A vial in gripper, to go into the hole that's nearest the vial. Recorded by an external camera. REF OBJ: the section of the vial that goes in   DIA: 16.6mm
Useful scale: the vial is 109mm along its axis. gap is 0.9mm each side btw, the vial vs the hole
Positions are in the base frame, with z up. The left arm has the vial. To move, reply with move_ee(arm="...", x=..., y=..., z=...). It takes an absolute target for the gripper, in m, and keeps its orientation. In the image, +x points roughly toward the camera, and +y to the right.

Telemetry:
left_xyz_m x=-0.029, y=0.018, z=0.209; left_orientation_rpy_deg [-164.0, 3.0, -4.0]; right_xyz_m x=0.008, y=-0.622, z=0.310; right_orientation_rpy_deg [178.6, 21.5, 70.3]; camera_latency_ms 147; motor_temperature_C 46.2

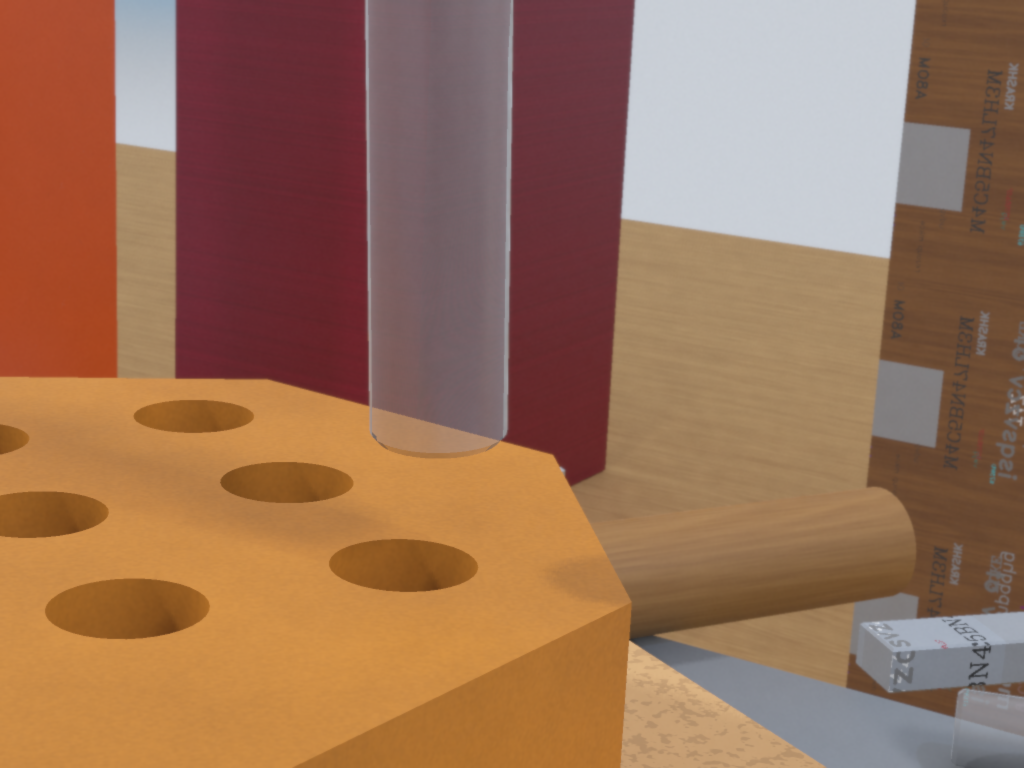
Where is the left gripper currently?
x=-0.029, y=0.018, z=0.209
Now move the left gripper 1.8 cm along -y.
move_ee(arm="left", x=-0.029, y=0.000, z=0.209)
